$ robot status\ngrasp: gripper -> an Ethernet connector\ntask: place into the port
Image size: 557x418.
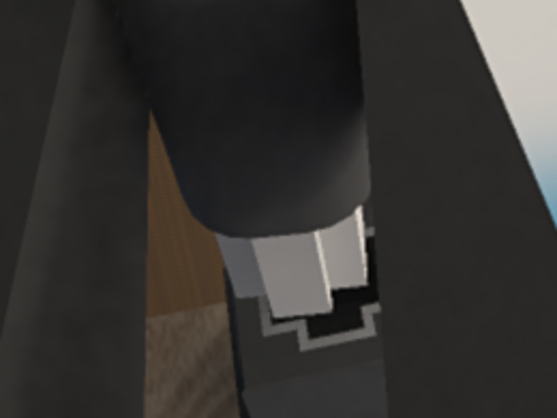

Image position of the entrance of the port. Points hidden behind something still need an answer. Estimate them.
(327, 278)

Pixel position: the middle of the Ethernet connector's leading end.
(301, 259)

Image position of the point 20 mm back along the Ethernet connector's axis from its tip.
(272, 133)

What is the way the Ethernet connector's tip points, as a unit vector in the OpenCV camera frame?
[0.05, 0.68, 0.73]

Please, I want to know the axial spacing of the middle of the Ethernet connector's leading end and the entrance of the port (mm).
10

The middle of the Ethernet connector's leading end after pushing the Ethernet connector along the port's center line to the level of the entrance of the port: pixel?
(311, 305)

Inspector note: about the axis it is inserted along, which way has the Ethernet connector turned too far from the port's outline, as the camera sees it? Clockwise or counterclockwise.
clockwise

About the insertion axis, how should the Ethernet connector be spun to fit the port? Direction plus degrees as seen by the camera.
CCW 7°

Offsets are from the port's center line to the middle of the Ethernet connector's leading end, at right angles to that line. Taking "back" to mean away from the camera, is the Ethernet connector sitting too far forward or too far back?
too far forward

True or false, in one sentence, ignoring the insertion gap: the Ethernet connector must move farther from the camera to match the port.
True, it must move farther from the camera.

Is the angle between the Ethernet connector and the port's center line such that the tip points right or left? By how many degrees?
0 degrees

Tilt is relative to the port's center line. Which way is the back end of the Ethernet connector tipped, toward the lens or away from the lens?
Away from the lens

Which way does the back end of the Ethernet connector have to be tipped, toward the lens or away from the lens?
Toward the lens
